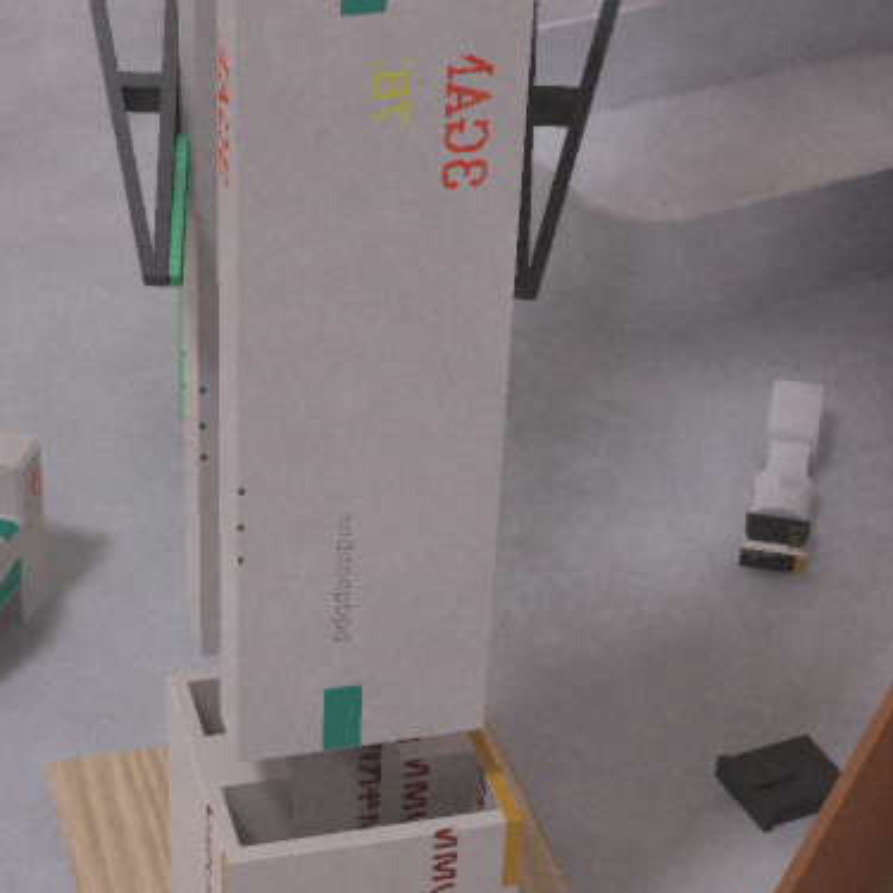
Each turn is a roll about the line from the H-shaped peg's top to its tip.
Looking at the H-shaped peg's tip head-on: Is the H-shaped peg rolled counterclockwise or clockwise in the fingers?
clockwise
